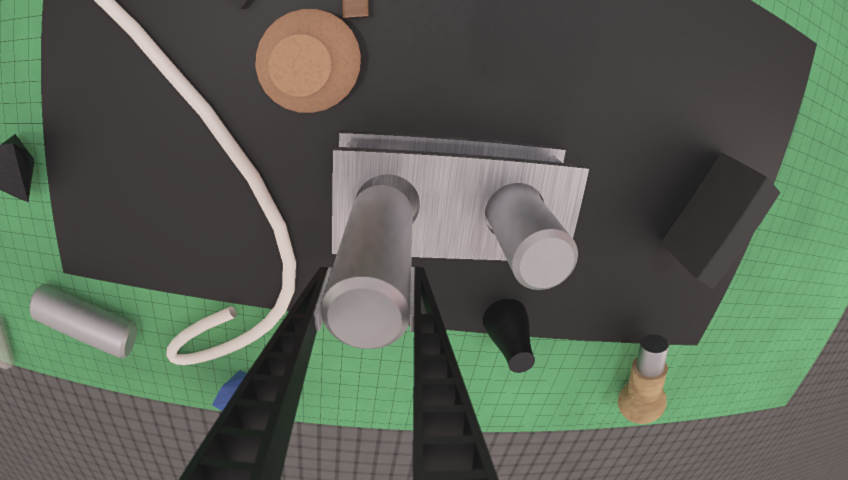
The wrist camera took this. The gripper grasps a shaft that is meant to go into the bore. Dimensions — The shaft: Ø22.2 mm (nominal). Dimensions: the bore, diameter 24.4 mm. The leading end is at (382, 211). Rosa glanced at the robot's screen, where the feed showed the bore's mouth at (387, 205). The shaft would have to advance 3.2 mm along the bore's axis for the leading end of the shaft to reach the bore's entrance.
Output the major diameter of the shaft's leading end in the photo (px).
49
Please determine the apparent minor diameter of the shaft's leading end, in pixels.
45
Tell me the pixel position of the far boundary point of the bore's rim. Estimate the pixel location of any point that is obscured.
(387, 234)
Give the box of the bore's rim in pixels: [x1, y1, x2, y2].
[354, 174, 420, 234]
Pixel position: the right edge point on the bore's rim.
(420, 204)
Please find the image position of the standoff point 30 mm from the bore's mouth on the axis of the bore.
(388, 242)
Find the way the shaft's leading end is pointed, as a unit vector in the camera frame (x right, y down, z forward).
[0.00, -0.46, 0.89]
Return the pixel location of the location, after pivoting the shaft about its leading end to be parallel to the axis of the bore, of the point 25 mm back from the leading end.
(382, 243)
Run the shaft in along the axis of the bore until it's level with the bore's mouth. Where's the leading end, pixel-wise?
(382, 208)
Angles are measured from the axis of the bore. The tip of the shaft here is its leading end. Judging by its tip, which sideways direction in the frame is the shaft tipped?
Right
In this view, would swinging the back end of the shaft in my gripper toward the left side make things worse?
Yes
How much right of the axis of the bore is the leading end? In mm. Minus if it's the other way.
-1.9
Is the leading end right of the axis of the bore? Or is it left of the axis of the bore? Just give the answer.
Left
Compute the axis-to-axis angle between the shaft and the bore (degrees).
4.1
